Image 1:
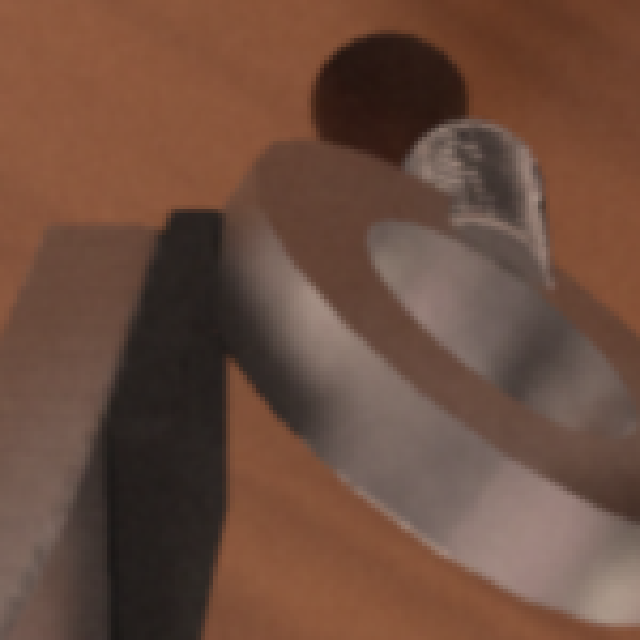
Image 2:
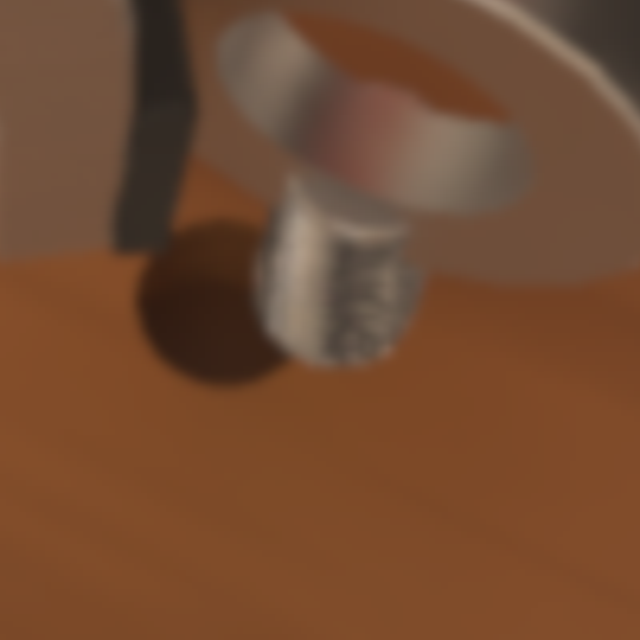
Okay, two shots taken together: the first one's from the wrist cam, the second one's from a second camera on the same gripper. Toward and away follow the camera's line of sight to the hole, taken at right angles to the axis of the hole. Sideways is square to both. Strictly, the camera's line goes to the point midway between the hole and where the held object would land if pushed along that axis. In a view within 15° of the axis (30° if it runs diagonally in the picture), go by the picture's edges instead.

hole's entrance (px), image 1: (390, 106)
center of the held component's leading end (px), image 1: (471, 187)
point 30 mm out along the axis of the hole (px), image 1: (358, 383)
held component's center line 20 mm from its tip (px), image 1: (471, 330)
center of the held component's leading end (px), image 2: (334, 296)
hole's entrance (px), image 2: (223, 302)
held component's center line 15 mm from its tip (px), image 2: (369, 165)
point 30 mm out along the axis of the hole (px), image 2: (281, 104)
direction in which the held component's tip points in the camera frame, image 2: [0.03, 0.42, 0.91]
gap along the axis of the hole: 0.59 cm
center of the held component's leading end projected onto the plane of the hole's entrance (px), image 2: (320, 328)
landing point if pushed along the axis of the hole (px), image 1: (472, 142)
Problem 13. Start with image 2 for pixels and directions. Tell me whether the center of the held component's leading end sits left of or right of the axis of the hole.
right
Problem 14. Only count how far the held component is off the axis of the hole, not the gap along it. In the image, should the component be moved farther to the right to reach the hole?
No
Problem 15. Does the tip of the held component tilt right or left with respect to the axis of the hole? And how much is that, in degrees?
2.7 degrees right
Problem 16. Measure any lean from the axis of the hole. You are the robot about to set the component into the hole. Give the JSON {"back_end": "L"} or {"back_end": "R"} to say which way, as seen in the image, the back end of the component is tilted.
{"back_end": "L"}
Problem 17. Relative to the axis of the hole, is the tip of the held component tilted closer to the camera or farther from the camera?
closer
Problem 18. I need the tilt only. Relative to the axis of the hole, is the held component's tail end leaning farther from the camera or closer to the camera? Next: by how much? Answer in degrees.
6.4 degrees farther
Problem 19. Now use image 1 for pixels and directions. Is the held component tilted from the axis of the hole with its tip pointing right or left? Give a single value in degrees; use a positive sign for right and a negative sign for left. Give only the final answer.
-0.3
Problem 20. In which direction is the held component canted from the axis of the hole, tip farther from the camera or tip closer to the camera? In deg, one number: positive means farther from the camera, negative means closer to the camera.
7.0
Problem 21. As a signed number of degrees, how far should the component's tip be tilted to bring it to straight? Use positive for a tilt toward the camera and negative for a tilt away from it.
+7.0°
